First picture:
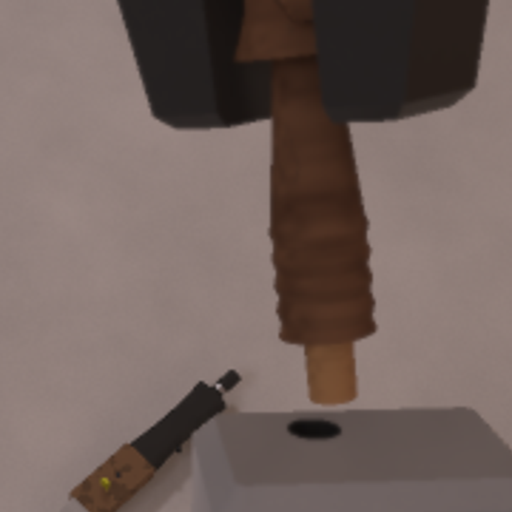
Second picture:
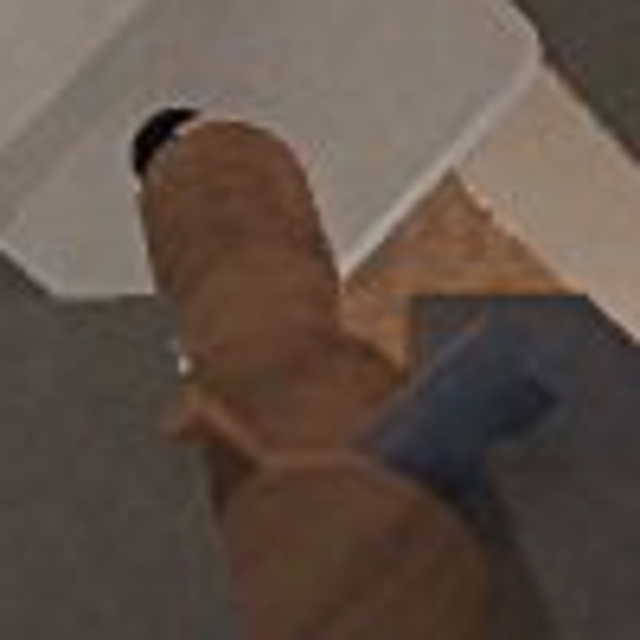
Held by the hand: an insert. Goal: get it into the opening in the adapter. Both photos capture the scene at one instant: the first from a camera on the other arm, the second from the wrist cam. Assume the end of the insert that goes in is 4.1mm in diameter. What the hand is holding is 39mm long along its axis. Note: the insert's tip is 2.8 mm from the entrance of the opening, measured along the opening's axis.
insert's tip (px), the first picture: x=333, y=397
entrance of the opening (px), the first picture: x=314, y=429
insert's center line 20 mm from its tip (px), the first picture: x=312, y=160
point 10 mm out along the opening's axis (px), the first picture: x=318, y=316
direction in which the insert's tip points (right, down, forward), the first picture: [0.11, 0.97, 0.23]
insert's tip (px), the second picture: x=210, y=151
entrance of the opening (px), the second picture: x=175, y=151
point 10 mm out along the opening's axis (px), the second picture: x=224, y=232
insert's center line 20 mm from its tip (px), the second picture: x=263, y=345
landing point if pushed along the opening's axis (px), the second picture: x=196, y=130
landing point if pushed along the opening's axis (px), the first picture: x=332, y=428

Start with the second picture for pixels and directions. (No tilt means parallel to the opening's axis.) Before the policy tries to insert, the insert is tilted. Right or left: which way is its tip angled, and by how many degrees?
Right, 8 degrees

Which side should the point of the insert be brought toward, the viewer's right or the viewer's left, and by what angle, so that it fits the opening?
The viewer's left, 8°

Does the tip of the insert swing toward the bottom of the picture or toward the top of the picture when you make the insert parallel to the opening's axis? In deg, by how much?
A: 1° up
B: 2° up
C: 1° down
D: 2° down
D

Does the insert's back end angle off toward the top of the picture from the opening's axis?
no
